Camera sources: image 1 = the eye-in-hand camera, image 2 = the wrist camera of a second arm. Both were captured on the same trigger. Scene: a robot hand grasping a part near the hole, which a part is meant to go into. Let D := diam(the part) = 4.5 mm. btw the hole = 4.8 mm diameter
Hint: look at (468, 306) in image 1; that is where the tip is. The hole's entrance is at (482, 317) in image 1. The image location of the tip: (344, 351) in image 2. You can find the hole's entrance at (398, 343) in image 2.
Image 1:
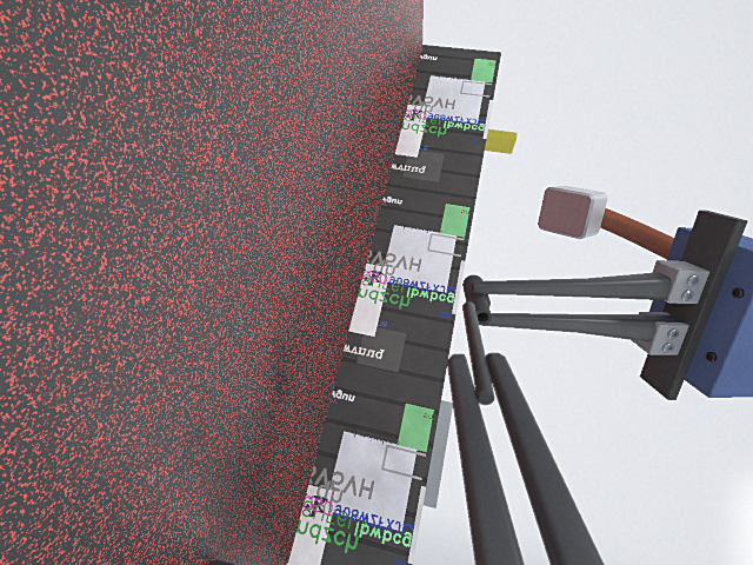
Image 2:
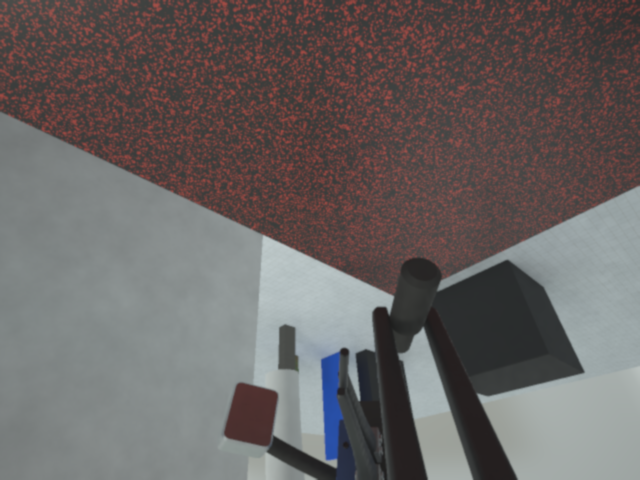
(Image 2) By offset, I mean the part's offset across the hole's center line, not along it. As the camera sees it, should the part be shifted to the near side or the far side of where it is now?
the near side
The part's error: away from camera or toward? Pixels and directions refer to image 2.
Away from the camera.
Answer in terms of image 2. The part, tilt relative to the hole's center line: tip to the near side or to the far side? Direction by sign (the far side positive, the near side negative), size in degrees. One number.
-1
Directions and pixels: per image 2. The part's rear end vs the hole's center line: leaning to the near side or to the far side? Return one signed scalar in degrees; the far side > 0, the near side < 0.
1
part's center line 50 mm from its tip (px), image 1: (484, 389)
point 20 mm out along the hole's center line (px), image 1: (488, 339)
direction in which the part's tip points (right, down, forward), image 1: [0.12, -0.38, 0.92]
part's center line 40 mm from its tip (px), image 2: (342, 386)
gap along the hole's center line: 30.1 mm
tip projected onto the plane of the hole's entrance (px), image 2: (348, 314)
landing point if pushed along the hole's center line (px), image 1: (461, 277)
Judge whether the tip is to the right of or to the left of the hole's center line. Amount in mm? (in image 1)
left, 4.4 mm
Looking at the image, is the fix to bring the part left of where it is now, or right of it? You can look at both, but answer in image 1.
The fix is to bring it right.
